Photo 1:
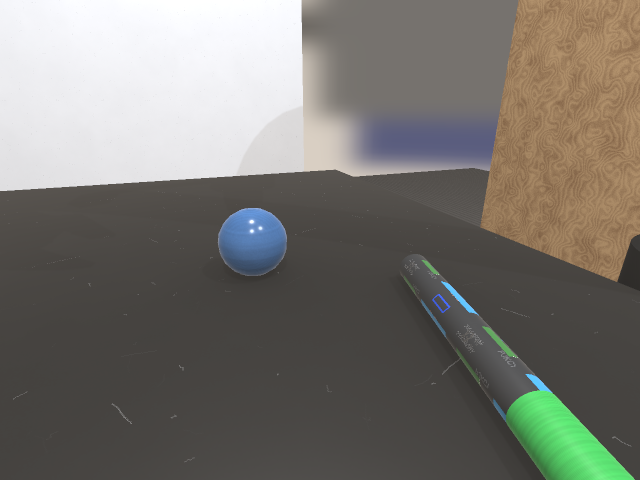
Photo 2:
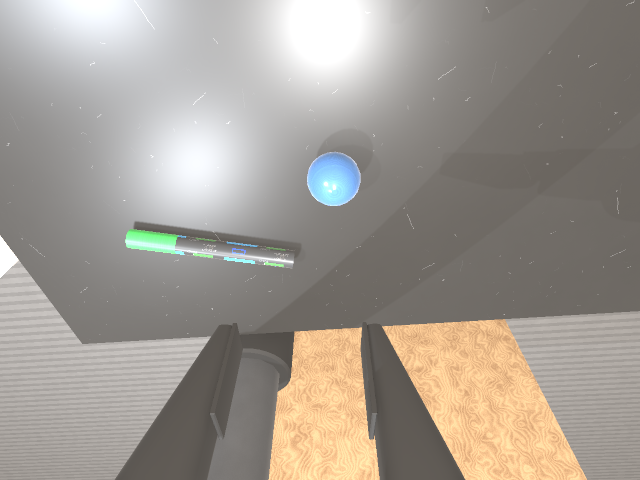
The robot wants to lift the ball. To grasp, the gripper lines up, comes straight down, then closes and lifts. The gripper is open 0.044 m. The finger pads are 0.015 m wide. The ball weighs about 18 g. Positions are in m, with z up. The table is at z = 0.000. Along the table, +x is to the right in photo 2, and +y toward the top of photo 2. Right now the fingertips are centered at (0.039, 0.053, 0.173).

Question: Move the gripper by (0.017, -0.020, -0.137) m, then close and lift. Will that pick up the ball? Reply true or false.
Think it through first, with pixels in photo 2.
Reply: Open fingertips: (303, 196) and (367, 195)
Their height above the table: 0.036 m
Way in: clear.
The fingers overlap it by 0.003 m from their tips.
They meet a corner or a slope.
That's too steep for friction to hold.
Answer: false

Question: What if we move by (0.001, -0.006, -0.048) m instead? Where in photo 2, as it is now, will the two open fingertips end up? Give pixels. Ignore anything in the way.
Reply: (262, 264) and (354, 264)

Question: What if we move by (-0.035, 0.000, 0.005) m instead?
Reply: (139, 346) and (263, 346)

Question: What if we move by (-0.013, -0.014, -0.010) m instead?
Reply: (216, 338) and (324, 338)

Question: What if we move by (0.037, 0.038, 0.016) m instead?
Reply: (347, 292) and (514, 291)

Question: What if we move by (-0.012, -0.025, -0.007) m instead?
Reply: (222, 361) and (327, 360)

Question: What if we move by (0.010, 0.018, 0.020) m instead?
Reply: (253, 351) and (405, 350)

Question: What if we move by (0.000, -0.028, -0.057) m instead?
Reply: (266, 284) and (349, 283)

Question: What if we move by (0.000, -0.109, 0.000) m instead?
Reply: (266, 466) and (347, 467)
